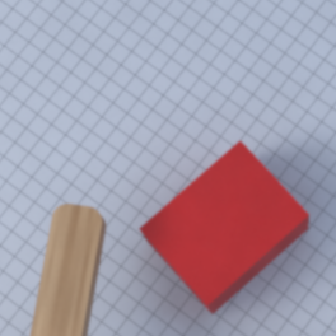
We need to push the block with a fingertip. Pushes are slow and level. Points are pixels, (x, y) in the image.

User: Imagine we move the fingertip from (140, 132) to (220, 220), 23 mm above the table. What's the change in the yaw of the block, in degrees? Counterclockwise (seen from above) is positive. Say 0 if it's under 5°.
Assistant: 0
